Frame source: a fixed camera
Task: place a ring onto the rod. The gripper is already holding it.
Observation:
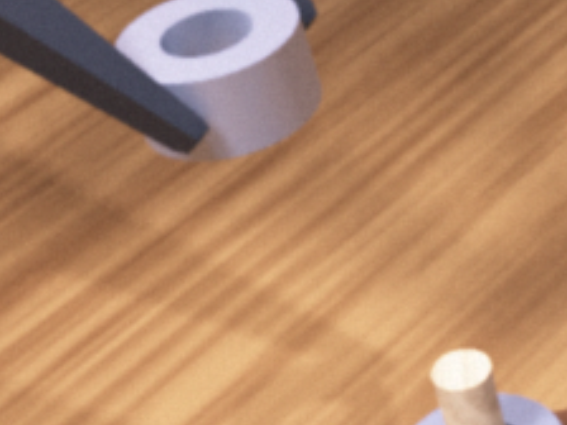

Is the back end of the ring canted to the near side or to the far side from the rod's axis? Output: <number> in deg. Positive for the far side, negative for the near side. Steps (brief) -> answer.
If it were straight, the ring would be seen about 58° from end-on
It's seen about 60° from end-on
Its back end leans 60 - 58 = 2° to the far side, so its lower end points to the near side
Answer: +2

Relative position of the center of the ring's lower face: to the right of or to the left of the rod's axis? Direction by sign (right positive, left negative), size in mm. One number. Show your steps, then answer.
Lower end at x=233, y=111, rod at x=461, y=369
Gap along the axis ≈ 36.1 mm
Pushed straight on, it lands at x=297, y=308
Its miss has a component of 139.3 px left
Scale that way ≈ 6.93 px/mm
Offset = 139.3 / 6.93 = 20.1 mm
Answer: -20.1

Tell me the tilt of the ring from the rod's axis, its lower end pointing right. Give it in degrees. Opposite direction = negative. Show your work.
Lower end at x=233, y=111
10 mm back along its center line: x=212, y=49
If it were straight, that would be at x=214, y=50
The difference has a component of 1.5 px left
At about 7.64 px/mm, that's 1.5 / 7.64 = 0.2 mm
Its back end leans asin(0.2 / 10) = 1° that way, so its lower end points right
Answer: +1

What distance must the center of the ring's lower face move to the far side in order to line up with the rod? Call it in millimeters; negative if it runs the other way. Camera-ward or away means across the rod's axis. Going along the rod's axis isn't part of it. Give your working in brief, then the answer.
Lower end at x=233, y=111, rod at x=461, y=369
Gap along the axis ≈ 36.1 mm
Pushed straight on, it lands at x=297, y=308
Its miss has a component of 102.7 px to the far side
Scale that way ≈ 4.3 px/mm
Offset = 102.7 / 4.3 = 23.9 mm
Answer: -23.9
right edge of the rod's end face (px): x=489, y=361
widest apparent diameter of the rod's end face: 60 px
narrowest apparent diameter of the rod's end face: 38 px
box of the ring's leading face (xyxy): [144, 63, 322, 162]
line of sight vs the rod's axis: 49°
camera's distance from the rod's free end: 28.3 cm
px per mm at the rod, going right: 7.0
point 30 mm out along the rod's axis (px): x=418, y=204
